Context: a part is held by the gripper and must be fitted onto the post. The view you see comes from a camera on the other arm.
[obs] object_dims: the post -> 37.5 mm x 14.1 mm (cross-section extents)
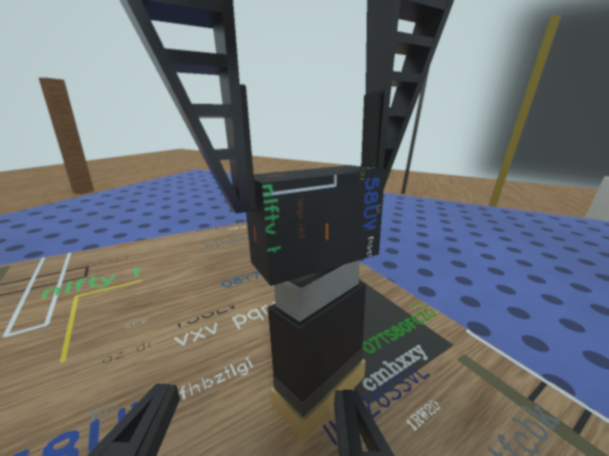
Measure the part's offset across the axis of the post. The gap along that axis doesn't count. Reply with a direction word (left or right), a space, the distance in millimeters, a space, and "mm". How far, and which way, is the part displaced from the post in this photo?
left 1.2 mm
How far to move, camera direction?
16.9 mm away from the camera.
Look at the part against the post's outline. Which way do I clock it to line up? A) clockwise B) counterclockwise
B
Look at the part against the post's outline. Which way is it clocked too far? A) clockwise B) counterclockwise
A
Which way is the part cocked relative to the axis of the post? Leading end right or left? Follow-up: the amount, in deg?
left, 0.2 degrees
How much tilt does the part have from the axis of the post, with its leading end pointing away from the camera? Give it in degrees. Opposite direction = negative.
0.3
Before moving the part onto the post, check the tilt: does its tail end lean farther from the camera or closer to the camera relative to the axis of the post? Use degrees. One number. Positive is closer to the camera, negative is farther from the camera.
0.3
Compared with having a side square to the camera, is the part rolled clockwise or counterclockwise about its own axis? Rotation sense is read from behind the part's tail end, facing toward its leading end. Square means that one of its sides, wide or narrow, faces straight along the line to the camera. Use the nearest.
counterclockwise
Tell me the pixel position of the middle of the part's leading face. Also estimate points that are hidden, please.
(315, 259)
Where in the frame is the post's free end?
(319, 267)
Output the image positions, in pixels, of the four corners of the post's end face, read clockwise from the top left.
(273, 277), (334, 249), (359, 257), (298, 291)
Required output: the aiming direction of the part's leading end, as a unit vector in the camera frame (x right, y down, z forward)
[0.03, 0.95, 0.32]
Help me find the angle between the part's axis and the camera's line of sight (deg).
64.2 degrees
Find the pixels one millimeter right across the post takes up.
2.4
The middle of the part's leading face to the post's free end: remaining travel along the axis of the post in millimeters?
11.9 mm
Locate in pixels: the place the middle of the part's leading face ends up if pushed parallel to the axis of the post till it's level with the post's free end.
(316, 289)
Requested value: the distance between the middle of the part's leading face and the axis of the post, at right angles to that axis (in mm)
17.0 mm
